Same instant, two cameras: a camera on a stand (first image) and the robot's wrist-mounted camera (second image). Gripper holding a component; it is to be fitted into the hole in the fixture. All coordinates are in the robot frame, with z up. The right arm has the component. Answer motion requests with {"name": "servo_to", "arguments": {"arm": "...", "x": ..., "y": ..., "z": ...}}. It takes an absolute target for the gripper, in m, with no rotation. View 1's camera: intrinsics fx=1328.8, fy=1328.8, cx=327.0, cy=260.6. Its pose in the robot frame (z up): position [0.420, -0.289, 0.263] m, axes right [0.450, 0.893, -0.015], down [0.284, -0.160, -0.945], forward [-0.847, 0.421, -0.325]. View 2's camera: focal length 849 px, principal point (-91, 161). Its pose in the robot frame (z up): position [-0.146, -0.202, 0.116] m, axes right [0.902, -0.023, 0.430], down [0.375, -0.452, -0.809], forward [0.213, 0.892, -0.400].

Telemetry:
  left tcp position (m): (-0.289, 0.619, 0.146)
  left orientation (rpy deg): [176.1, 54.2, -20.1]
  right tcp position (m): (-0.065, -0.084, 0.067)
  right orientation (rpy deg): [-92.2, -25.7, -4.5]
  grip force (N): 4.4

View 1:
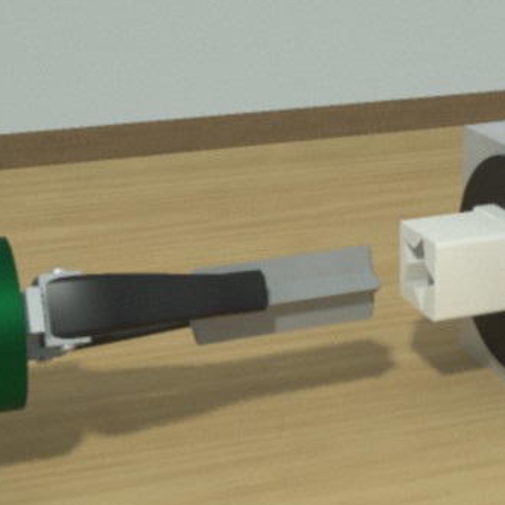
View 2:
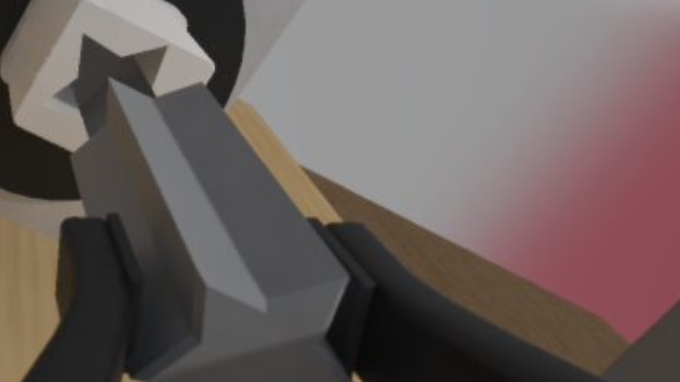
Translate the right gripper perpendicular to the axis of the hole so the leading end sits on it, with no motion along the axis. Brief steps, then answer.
Now at (-0.065, -0.084, 0.067)
Move by (-0.003, 0.000, -0.001)
x: -0.065 - 0.003 = -0.068
y: -0.084 + 0.000 = -0.084
z: 0.067 - 0.001 = 0.066
=> {"name": "servo_to", "arguments": {"arm": "right", "x": -0.068, "y": -0.084, "z": 0.066}}

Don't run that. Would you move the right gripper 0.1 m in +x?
{"name": "servo_to", "arguments": {"arm": "right", "x": 0.035, "y": -0.084, "z": 0.067}}
